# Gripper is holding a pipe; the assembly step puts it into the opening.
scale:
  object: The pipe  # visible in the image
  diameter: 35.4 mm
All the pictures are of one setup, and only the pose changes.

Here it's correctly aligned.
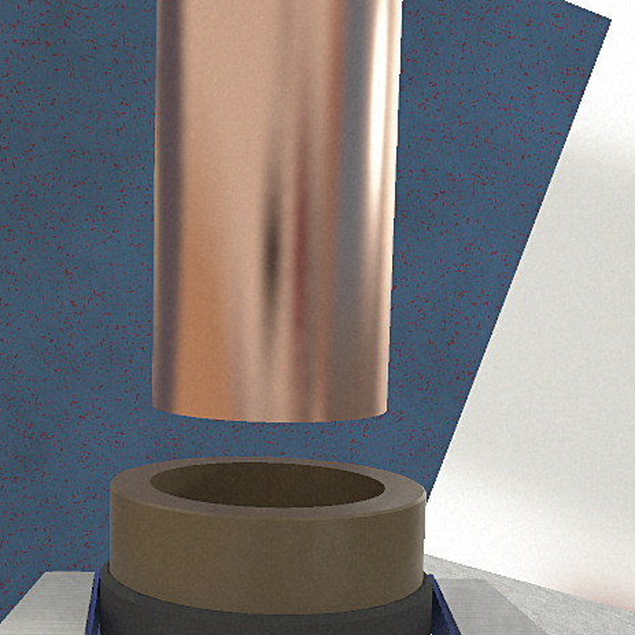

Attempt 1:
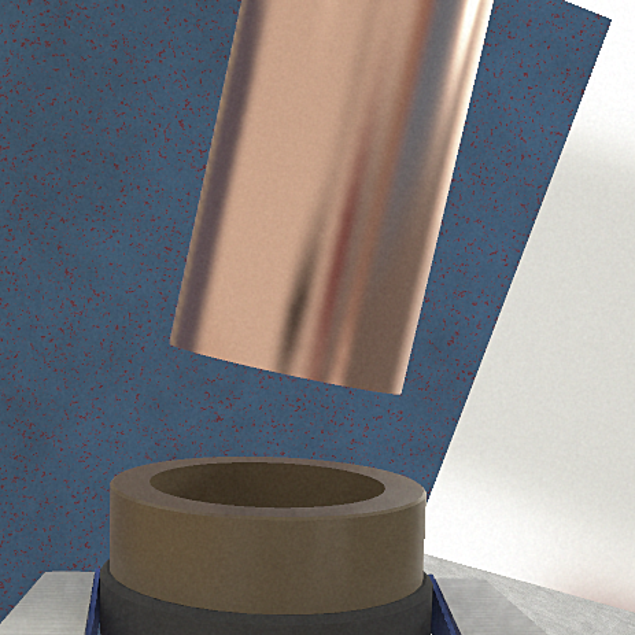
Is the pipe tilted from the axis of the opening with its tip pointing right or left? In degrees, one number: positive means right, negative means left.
-11
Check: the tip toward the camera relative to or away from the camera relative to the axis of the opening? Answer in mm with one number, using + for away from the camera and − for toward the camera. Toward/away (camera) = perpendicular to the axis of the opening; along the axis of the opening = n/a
-1.0
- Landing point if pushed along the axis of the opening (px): (280, 484)
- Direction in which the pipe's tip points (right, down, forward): [-0.21, 0.97, 0.11]

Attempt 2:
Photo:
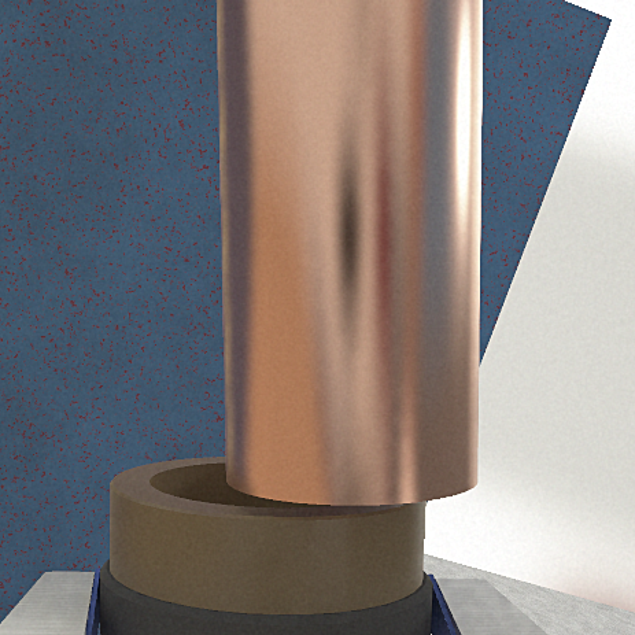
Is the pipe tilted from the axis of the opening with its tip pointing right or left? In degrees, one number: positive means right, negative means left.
2
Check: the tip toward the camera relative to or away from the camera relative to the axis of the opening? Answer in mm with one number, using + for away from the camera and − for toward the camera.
-10.3
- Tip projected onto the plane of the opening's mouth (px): (349, 499)
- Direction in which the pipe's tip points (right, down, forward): [0.03, 0.99, 0.14]

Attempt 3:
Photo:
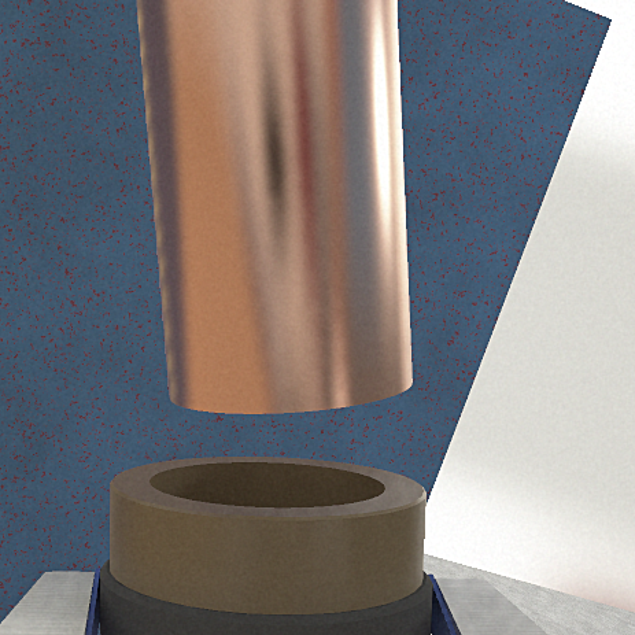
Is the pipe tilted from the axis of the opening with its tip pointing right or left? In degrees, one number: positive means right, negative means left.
5
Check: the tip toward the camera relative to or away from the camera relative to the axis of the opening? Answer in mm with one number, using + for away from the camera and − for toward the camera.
-5.5
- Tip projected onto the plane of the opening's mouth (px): (286, 490)
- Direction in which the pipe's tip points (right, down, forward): [0.08, 0.98, 0.20]

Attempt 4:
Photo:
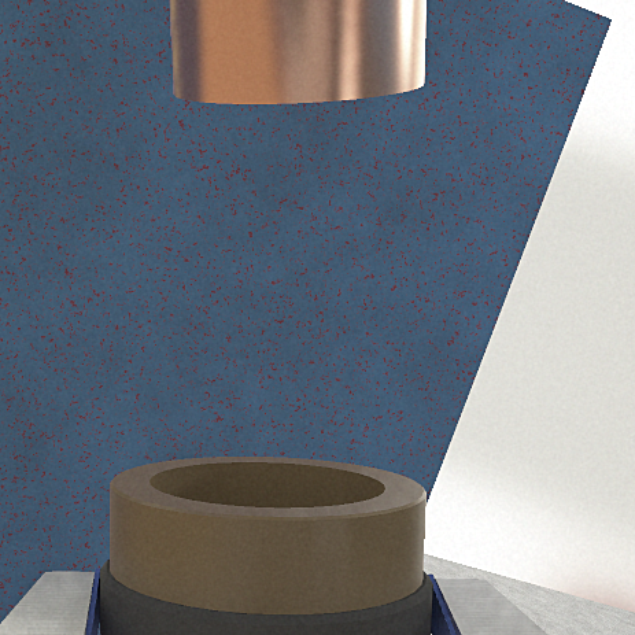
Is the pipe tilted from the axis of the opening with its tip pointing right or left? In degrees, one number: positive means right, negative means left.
2
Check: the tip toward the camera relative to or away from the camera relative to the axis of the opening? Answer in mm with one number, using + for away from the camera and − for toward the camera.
-4.1
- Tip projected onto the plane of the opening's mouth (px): (286, 488)
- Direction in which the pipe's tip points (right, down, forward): [0.06, 0.93, 0.37]

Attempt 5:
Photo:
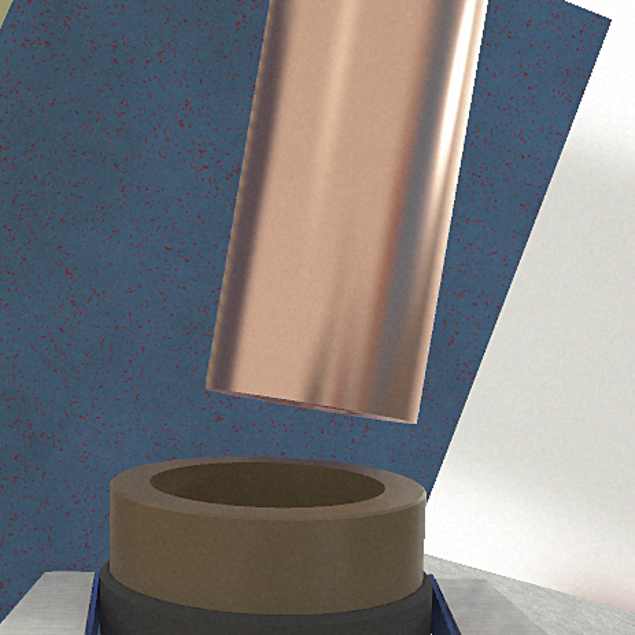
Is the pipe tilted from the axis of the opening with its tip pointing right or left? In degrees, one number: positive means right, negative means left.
-8
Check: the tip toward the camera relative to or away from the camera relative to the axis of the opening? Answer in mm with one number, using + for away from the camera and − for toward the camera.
17.5
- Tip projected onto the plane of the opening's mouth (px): (307, 464)
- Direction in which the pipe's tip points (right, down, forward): [-0.17, 0.99, 0.00]

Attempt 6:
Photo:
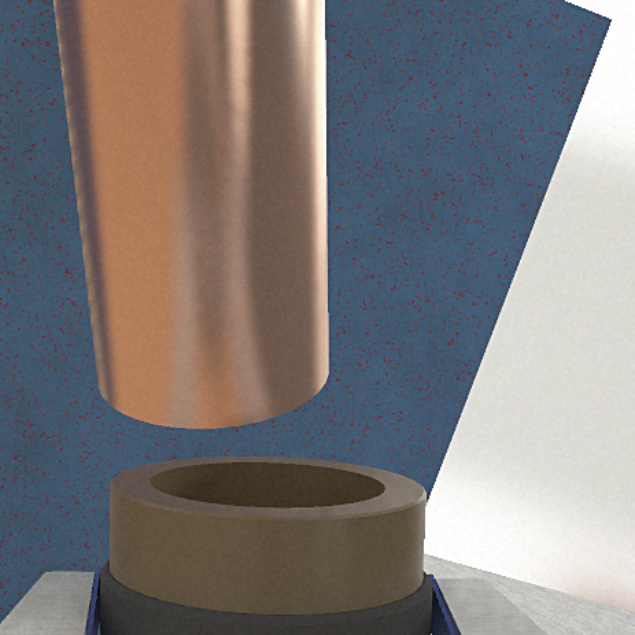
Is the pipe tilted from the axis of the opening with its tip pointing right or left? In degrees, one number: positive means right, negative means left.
4
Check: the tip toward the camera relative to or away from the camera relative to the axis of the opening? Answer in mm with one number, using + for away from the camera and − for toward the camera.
1.6
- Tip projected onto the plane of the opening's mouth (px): (210, 479)
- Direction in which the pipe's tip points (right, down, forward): [0.08, 0.88, 0.48]

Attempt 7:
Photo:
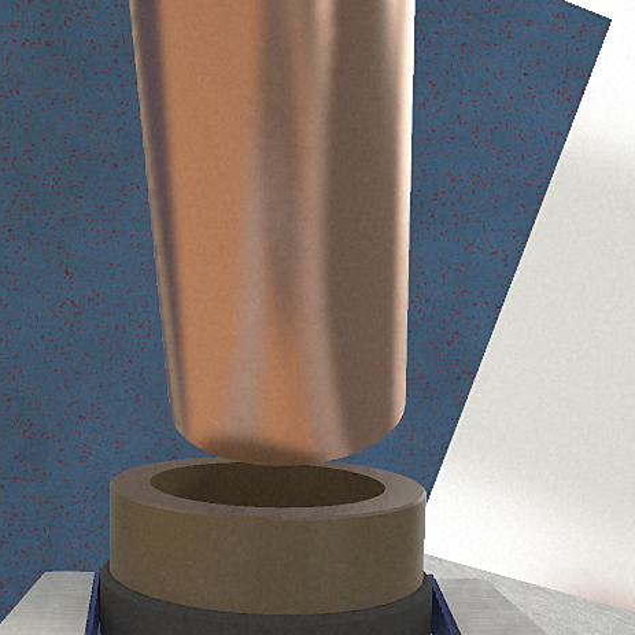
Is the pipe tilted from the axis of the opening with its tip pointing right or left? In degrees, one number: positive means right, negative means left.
3
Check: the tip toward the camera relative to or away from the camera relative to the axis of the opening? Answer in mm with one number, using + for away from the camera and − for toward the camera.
-0.4
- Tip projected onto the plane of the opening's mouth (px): (283, 483)
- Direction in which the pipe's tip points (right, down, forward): [0.09, 0.85, 0.52]
